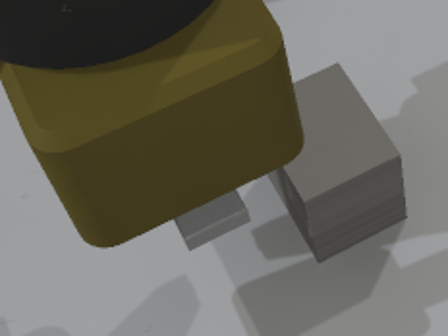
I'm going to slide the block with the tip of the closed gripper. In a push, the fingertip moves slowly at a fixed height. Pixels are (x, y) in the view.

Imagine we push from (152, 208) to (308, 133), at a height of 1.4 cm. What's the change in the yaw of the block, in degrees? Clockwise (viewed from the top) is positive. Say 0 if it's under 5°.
34
